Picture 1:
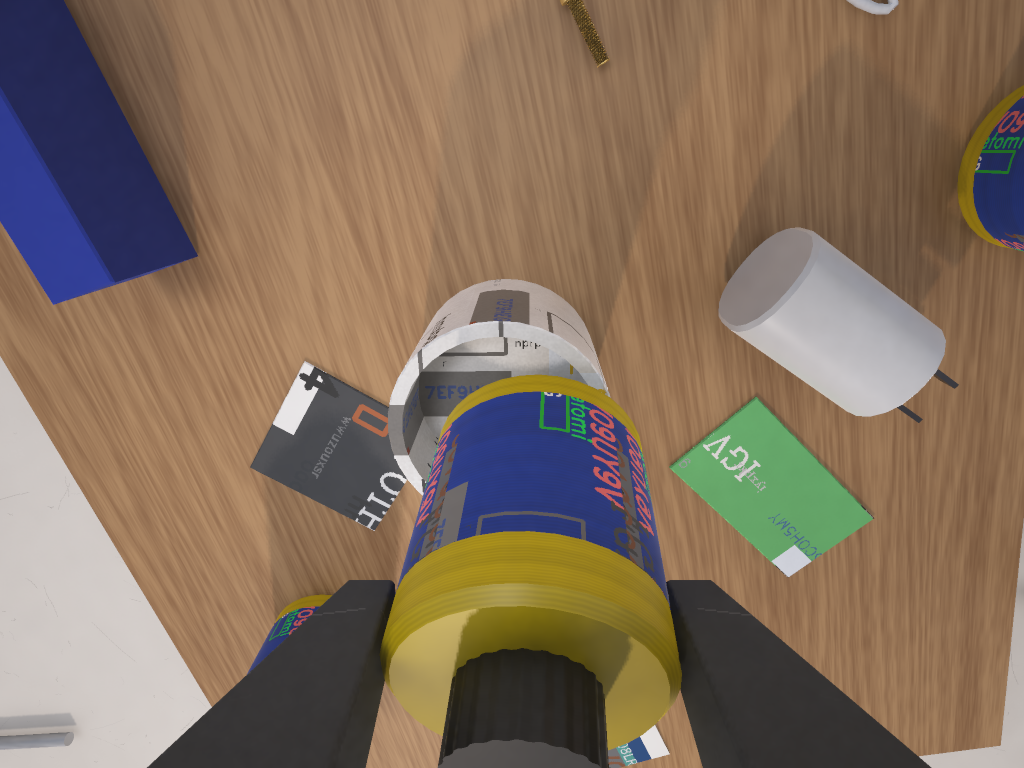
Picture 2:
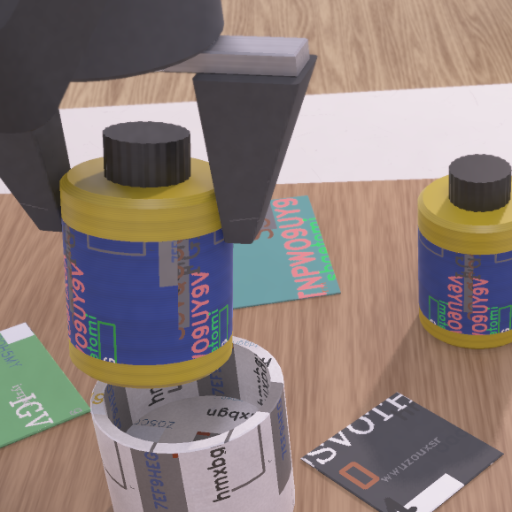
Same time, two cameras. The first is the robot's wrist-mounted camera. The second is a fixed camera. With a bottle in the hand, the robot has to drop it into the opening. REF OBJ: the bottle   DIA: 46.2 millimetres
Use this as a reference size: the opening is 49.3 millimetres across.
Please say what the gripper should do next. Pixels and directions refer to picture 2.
Swing the bottle's tail end 8° left and 9° closer to the camera, pivoting on its leading end. Move the bottle 8.4 mm right and 4.3 mm closer to the camera. Then push it straight in.
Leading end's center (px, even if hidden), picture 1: (539, 454)
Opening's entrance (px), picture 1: (500, 431)
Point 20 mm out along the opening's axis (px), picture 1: (496, 473)
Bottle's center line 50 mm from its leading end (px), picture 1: (528, 660)
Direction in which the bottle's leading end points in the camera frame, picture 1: [0.07, -0.55, 0.83]
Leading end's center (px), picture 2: (152, 354)
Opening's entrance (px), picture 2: (187, 388)
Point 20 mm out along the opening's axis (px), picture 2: (178, 333)
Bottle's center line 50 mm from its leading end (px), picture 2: (148, 192)
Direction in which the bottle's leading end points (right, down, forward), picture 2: [-0.07, 0.92, 0.39]
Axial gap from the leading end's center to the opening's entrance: 11.2 mm
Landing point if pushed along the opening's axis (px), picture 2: (157, 384)
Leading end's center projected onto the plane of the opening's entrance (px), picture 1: (538, 432)
